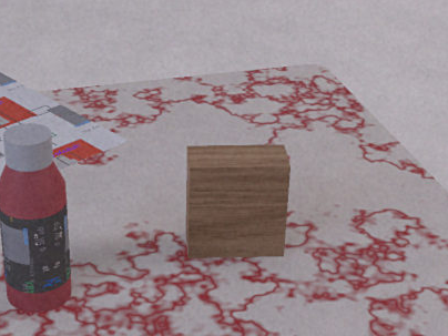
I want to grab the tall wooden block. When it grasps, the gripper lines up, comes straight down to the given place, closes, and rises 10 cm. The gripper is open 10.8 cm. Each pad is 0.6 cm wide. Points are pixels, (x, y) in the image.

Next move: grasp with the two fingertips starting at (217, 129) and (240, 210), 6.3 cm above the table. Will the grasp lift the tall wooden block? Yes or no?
Yes
